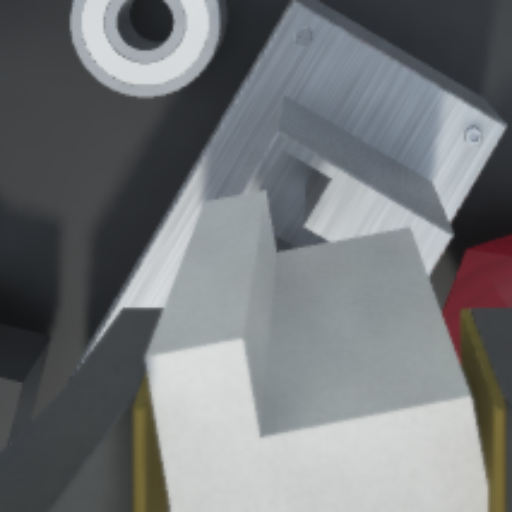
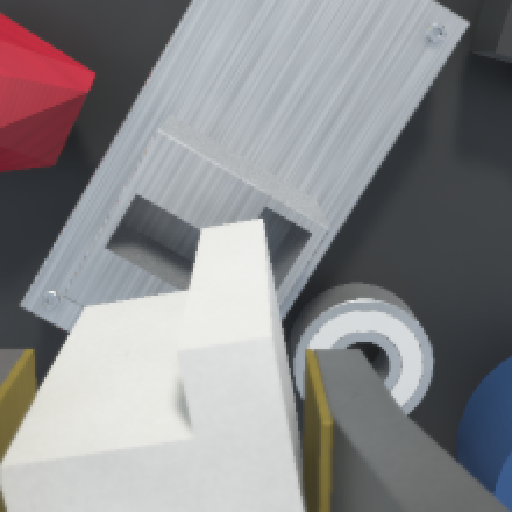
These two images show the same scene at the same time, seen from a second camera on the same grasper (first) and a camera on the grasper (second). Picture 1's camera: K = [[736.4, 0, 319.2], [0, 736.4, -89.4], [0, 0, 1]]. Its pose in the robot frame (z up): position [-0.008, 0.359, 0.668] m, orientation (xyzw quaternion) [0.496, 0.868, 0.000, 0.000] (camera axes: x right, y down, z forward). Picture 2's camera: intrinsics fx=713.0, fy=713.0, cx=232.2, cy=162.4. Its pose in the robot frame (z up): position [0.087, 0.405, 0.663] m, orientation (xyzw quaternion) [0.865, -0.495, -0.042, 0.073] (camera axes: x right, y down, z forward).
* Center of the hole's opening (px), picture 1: (314, 271)
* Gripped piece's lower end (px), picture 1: (319, 282)
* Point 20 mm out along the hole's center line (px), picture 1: (313, 335)
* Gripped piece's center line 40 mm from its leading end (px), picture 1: (326, 463)
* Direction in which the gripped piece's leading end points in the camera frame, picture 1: [-0.02, 0.03, 1.00]
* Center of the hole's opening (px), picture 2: (195, 262)
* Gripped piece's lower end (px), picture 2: (185, 324)
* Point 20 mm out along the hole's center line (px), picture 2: (188, 301)
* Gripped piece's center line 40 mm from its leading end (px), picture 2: (154, 477)
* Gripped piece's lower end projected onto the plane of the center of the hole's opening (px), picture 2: (190, 292)
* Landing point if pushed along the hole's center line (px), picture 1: (319, 239)

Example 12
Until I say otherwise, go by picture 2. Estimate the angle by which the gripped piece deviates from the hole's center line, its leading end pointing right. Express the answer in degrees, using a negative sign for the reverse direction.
0.8

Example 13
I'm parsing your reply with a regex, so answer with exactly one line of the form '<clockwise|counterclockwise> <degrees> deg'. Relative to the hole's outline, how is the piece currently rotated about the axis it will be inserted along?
counterclockwise 40.6 deg

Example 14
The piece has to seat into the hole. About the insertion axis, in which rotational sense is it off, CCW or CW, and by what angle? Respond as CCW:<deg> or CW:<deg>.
CCW:40.6

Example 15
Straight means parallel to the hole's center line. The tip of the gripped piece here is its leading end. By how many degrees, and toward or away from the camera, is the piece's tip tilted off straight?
2.0 degrees, toward the camera.

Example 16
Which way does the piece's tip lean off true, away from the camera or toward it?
Toward

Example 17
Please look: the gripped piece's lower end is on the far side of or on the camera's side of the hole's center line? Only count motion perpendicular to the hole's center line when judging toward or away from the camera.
Far side

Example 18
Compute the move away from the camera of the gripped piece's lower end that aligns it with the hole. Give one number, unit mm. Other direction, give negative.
-6
